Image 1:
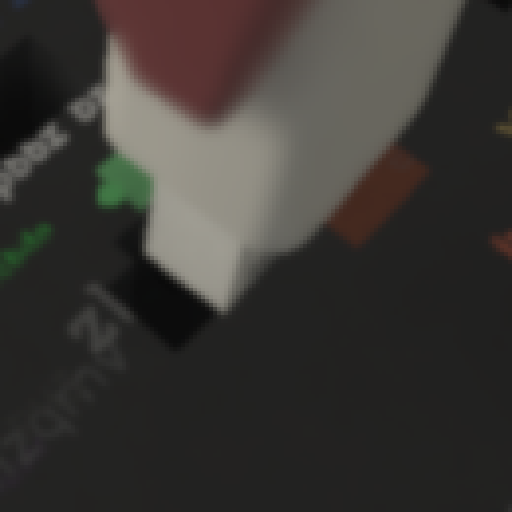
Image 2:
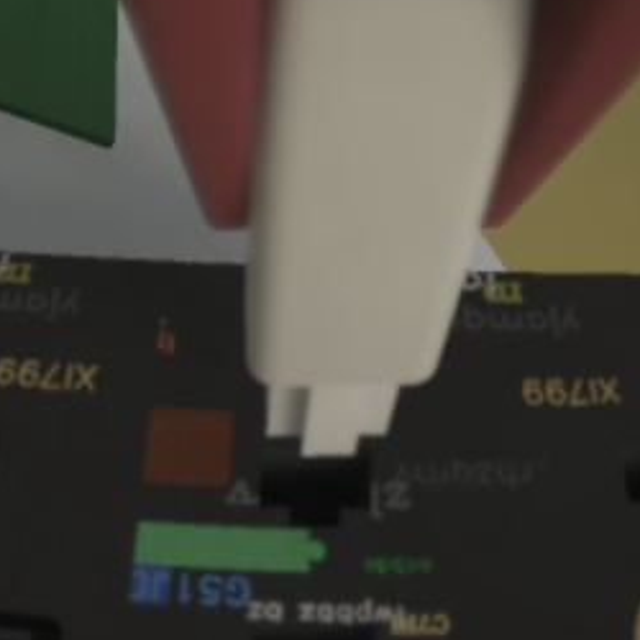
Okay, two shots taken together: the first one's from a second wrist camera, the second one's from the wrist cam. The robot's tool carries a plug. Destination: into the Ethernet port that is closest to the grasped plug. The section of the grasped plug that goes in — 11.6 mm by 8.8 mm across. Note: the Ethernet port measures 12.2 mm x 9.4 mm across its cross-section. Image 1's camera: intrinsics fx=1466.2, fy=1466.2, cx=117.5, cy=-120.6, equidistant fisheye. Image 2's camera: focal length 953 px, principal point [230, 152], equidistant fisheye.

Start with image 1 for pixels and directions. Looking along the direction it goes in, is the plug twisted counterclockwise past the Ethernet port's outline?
Yes.
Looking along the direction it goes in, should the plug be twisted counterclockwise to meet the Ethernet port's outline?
No.
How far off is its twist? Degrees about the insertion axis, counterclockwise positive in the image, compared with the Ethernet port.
+3
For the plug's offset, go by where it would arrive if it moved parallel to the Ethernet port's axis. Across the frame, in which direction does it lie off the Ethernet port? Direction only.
right
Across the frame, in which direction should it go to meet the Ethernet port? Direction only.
left
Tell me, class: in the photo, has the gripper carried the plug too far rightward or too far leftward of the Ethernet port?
It has carried it too far rightward.
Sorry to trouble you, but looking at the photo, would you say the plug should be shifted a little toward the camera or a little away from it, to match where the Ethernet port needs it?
away
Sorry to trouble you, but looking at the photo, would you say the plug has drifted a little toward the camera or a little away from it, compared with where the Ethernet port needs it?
toward
